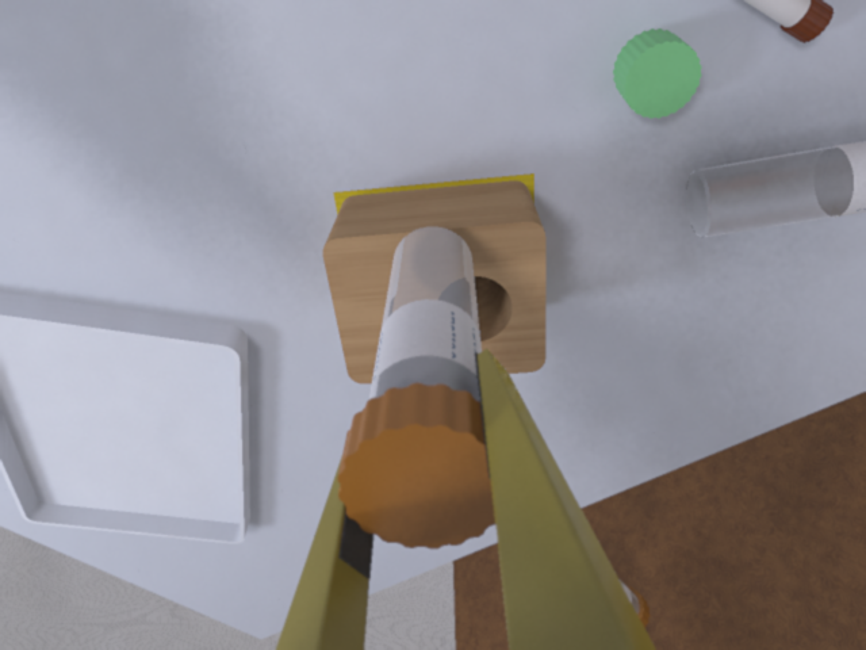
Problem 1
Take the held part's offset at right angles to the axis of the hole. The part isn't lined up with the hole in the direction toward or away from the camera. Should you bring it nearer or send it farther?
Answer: Farther
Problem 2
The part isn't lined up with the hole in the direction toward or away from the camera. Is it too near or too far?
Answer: Too near
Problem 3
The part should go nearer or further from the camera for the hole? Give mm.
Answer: Further, 26 mm.
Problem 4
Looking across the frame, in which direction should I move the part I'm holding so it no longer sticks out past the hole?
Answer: To the right.
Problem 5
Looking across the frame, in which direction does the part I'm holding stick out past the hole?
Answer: To the left.
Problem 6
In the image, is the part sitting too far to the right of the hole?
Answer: No
